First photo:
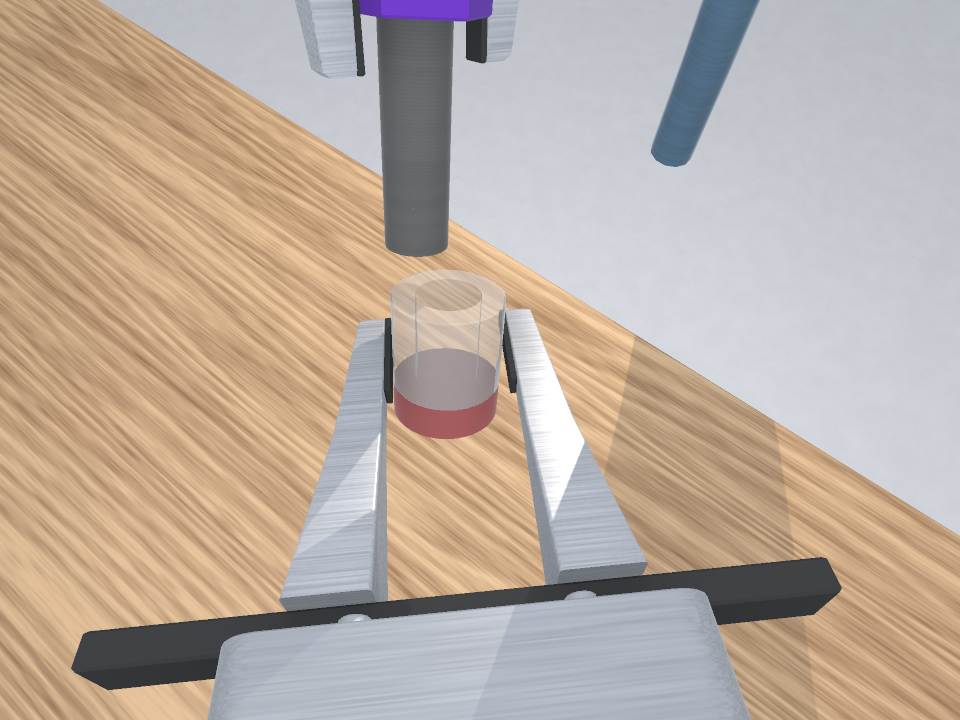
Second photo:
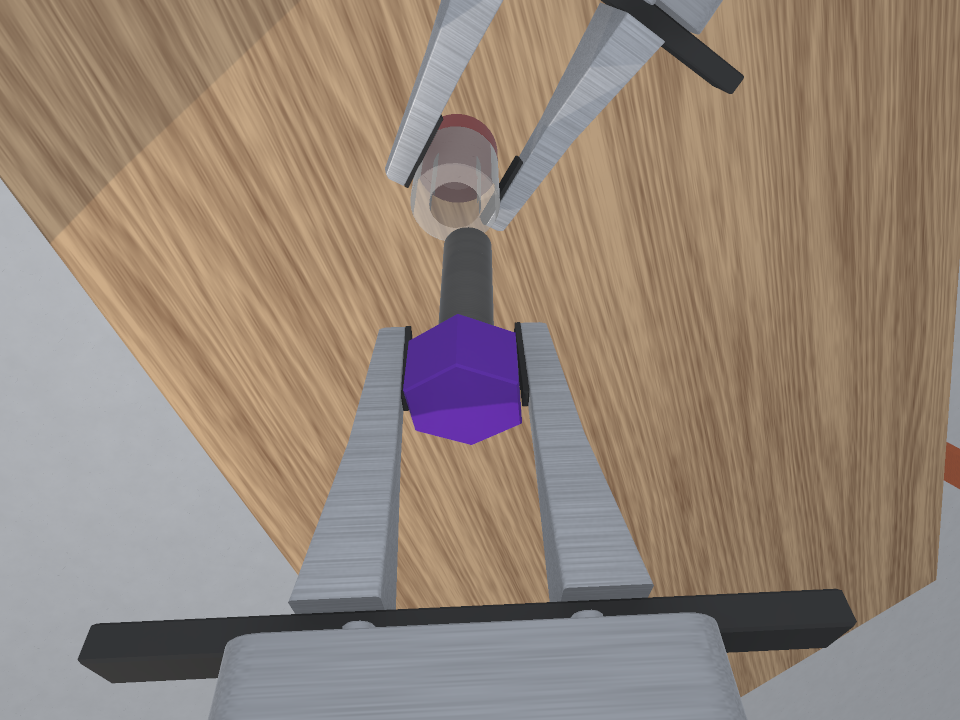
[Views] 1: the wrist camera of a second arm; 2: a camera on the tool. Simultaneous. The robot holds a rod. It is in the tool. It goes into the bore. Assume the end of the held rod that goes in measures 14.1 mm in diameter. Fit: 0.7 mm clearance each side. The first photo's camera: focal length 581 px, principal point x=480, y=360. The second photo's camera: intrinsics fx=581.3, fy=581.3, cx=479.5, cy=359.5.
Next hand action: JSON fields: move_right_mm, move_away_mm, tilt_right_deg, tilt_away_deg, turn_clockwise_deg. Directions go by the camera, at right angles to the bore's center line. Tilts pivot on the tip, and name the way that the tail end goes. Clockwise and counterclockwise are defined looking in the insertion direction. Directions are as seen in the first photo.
{"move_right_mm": 7.4, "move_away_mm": -4.3, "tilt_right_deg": 0, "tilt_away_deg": 0, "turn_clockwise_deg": 0}
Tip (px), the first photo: x=416, y=243
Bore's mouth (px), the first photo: x=448, y=294
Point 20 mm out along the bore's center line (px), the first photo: x=451, y=210
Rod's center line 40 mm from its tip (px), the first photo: x=415, y=42
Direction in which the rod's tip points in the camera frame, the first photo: [-0.06, 0.82, 0.56]
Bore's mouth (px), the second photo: x=455, y=205
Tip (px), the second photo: x=467, y=247
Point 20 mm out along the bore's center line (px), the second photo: x=453, y=245
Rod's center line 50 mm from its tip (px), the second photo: x=465, y=372
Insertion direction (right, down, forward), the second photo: [0.00, -0.72, 0.69]
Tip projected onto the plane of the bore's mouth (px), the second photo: x=468, y=227
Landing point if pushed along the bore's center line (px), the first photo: x=416, y=284

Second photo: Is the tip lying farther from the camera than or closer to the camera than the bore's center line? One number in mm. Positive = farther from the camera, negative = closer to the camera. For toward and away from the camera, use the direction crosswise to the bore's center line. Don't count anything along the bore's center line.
+7.5

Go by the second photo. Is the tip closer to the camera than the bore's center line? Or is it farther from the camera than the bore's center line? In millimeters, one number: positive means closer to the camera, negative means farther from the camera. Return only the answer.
-7.5
